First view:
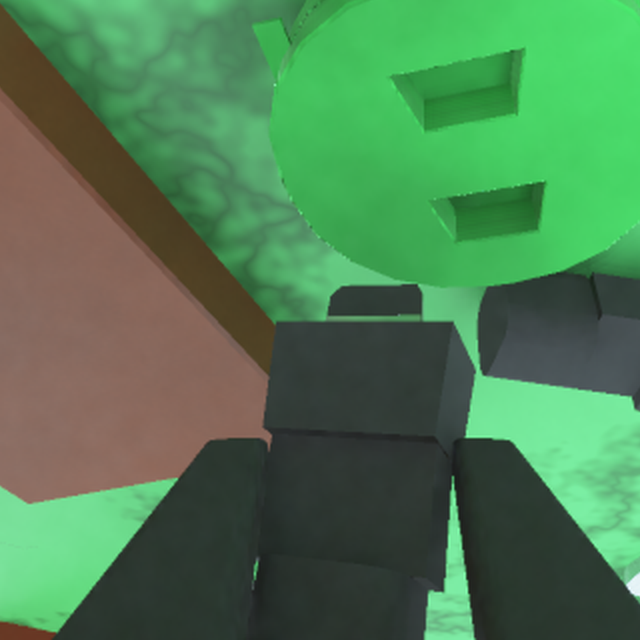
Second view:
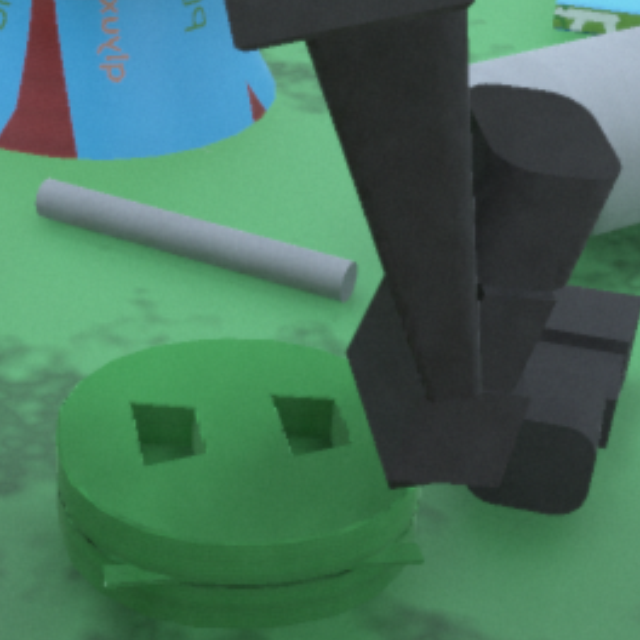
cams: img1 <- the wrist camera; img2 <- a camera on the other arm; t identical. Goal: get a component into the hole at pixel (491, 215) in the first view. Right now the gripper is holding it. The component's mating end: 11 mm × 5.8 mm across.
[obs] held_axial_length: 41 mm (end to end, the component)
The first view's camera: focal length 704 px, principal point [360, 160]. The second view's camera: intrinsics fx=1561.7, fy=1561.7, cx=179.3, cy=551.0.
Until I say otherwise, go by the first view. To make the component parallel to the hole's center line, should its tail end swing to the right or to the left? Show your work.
Tip at [384, 295]
30 mm back along its center line: [341, 591]
If it were straight, that would be at [372, 577]
The difference has a component of 37.2 px to the left
At about 11.38 px/mm, that's 37.2 / 11.38 = 3.3 mm
Its tail end leans asin(3.3 / 30) = 6° that way, so its tip points to the right
Final answer: Right
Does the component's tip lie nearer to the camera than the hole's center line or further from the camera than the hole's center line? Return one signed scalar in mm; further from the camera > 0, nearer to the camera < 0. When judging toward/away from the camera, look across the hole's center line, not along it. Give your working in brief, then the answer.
The first view: tip at [384, 295], hole at [491, 215]
The second view: tip at [401, 461], hole at [312, 421]
Let g be the gap along the axis, d the offset away from the first view's camera, and s the offset to the right in the first view
s ≈ -12.3 mm
In the first view it looks 8.0 mm out along the axis: 0.7 g + 0.71 d + 0.08 s = 8.0
In the second view it looks 9.8 mm across the axis (right is positive): 1.0 d - 0.06 s = 9.8
Solving: g = 3.6 mm, d = 9.1 mm
Final answer: 9.1
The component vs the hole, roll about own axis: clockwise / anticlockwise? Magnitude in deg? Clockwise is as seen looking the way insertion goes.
1° anticlockwise
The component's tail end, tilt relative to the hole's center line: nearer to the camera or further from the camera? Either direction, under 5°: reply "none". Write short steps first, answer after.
If it were straight, the component would be seen about 51° from end-on
It's seen about 63° from end-on
Its tail end leans 63 - 51 = 12° further from the camera, so its tip points nearer to the camera
Final answer: Further
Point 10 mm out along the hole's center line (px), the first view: [499, 286]
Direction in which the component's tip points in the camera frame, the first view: [0.15, -0.78, 0.61]
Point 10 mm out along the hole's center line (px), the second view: [319, 346]
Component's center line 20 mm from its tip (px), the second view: [464, 313]
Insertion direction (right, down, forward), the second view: [-0.02, 0.78, 0.62]
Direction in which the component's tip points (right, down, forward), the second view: [-0.21, 0.68, 0.70]
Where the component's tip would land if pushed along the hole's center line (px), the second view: [397, 489]
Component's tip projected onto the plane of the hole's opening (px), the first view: [386, 271]
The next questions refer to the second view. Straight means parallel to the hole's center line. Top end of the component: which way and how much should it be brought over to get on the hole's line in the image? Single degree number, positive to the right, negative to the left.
-12°
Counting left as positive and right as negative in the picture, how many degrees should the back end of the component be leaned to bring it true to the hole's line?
12°
